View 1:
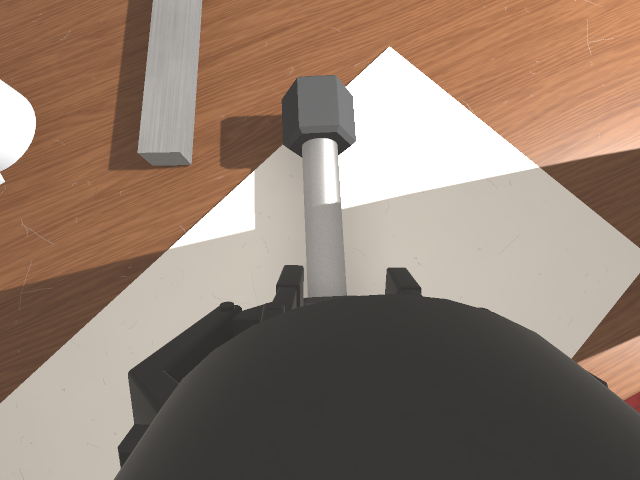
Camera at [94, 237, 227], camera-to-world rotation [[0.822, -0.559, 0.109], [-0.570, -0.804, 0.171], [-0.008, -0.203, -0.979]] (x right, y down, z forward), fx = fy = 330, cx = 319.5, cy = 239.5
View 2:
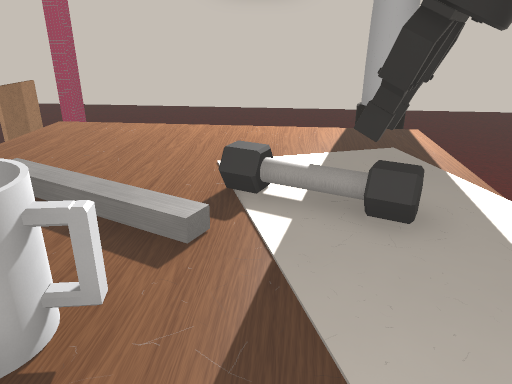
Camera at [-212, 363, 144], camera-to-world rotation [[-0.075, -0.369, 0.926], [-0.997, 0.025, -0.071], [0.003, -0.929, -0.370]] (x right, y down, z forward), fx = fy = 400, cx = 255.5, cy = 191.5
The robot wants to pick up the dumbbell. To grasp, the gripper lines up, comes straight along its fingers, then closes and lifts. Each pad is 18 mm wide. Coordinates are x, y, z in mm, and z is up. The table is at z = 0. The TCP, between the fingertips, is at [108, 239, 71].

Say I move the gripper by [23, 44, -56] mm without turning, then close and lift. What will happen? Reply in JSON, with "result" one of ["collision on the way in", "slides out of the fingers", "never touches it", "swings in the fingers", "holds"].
{"result": "holds"}
